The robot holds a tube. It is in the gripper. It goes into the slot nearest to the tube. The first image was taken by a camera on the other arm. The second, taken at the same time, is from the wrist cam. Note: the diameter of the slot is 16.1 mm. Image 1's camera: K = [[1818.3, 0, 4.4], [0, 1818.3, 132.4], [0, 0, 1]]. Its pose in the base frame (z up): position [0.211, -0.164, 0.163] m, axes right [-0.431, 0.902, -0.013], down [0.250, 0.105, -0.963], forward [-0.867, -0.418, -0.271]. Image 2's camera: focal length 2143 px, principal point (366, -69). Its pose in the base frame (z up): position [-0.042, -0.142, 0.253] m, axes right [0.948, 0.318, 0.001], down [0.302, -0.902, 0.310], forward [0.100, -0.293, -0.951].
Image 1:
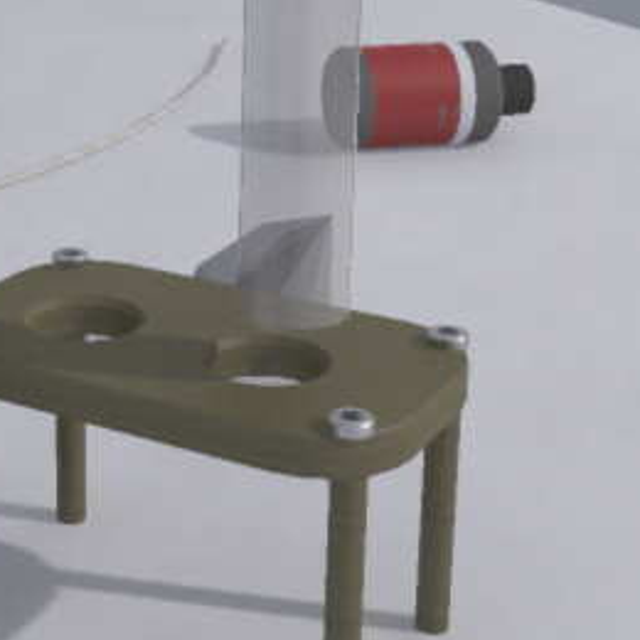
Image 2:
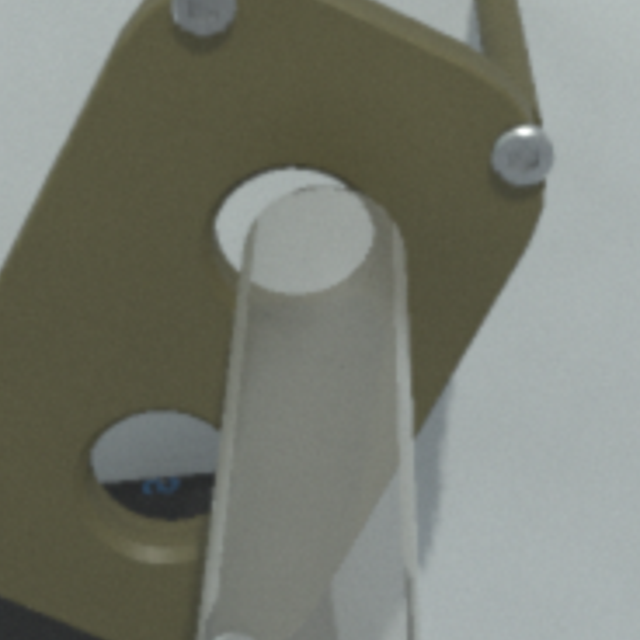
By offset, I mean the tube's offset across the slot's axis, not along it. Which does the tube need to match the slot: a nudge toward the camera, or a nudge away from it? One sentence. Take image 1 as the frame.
It needs a nudge away from the camera.

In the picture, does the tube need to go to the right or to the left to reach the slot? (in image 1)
It needs to go to the left.

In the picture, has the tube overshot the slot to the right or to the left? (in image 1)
It has overshot to the right.
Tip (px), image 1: (292, 315)
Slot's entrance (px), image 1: (266, 359)
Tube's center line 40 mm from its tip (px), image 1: (301, 30)
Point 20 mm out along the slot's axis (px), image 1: (269, 224)
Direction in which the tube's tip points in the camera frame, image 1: [0.01, 0.96, 0.27]
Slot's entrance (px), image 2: (293, 249)
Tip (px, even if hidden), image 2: (324, 254)
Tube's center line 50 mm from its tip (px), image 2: (312, 569)
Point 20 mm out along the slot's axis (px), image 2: (286, 350)
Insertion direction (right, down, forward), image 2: [0.00, -0.31, 0.95]
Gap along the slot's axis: 8.0 mm
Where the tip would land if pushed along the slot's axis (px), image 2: (325, 217)
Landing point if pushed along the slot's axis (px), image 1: (291, 368)

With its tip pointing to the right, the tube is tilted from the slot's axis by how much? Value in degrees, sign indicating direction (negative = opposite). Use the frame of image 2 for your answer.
0
